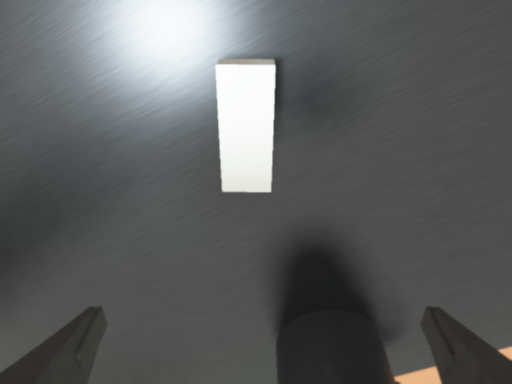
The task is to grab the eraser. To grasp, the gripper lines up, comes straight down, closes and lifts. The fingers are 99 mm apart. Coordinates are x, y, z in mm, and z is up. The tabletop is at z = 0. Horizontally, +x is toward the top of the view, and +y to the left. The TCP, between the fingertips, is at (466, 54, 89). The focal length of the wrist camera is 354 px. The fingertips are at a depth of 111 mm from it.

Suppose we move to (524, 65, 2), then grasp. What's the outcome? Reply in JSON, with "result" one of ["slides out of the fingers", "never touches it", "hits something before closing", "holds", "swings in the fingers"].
{"result": "holds"}
